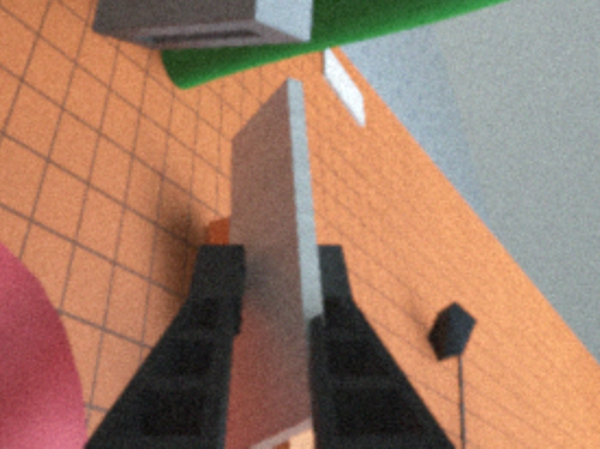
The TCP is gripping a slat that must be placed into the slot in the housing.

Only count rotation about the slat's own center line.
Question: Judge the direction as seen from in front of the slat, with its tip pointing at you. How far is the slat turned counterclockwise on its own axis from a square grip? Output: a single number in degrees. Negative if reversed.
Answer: +29
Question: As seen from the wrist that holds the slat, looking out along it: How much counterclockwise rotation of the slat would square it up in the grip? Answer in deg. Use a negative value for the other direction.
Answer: +29
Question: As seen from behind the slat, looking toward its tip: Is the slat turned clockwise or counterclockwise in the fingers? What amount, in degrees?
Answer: 29 deg clockwise
